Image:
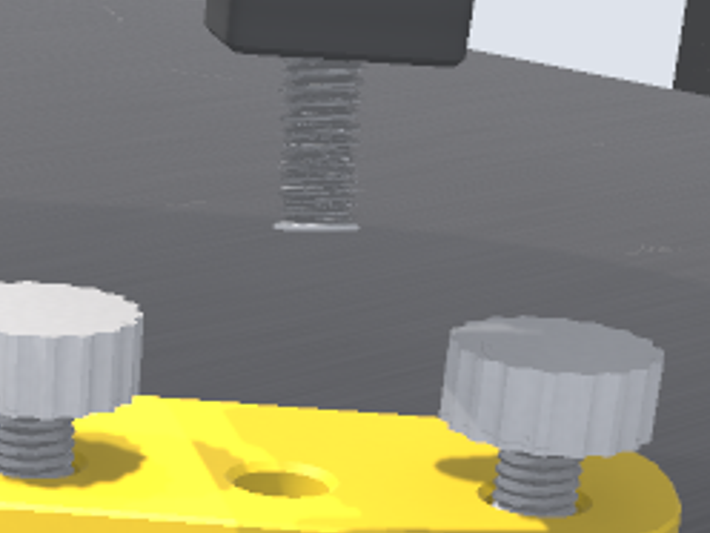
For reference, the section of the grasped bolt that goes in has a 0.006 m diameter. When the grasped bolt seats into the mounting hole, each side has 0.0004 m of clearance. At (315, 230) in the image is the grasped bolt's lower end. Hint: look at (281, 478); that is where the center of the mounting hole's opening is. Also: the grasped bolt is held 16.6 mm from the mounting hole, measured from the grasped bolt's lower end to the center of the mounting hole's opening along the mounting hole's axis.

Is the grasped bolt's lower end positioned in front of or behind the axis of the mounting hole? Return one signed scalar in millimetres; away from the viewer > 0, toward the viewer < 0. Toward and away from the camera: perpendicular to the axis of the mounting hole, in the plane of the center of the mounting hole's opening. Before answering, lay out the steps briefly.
Bottom at (315, 230), mounting hole at (281, 478)
Gap along the axis ≈ 16.6 mm
Pushed straight in, it lands at (294, 464)
Its miss has a component of 15.6 px away from the viewer
Scale that way ≈ 4.49 px/mm
Offset = 15.6 / 4.49 = 3.5 mm
Answer: 3.5
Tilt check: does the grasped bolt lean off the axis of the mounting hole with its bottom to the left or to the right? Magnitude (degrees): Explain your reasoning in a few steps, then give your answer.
Bottom at (315, 230)
10 mm back along its center line: (322, 76)
If it were straight, that would be at (330, 78)
The difference has a component of 7.8 px to the left
At about 15.08 px/mm, that's 7.8 / 15.08 = 0.5 mm
Its rear end leans asin(0.5 / 10) = 3° that way, so its bottom points to the right
Answer: right, 3°
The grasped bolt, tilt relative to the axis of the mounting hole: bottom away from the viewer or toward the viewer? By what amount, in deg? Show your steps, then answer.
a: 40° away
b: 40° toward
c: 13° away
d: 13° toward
If it were straight, the grasped bolt would be seen about 77° from end-on
It's seen about 90° from end-on
Its rear end leans 90 - 77 = 13° away from the viewer, so its bottom points toward the viewer
Answer: d
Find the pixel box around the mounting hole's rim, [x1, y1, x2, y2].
[233, 463, 330, 495]
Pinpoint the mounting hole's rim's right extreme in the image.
(330, 482)
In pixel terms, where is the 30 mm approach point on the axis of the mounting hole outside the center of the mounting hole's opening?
(322, 31)
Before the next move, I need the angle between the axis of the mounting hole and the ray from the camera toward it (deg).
72°
